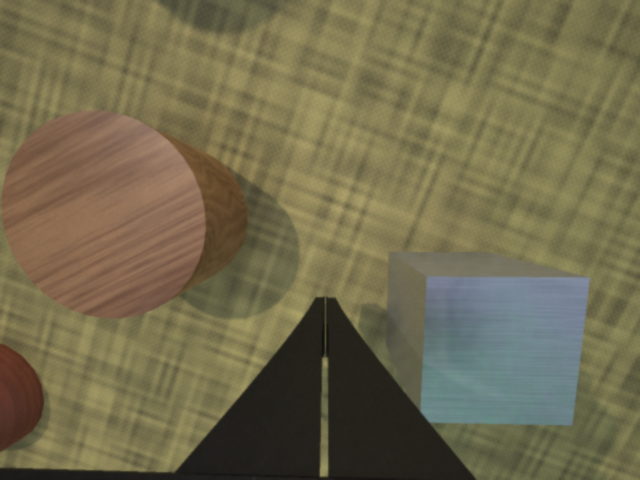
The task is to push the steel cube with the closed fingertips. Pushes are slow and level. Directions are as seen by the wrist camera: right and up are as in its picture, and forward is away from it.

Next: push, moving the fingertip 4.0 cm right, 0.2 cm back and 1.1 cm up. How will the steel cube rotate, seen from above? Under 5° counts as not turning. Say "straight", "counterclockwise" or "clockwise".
clockwise

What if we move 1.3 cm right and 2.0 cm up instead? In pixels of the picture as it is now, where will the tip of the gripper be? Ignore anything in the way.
(361, 256)

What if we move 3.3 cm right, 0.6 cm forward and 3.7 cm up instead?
(411, 210)
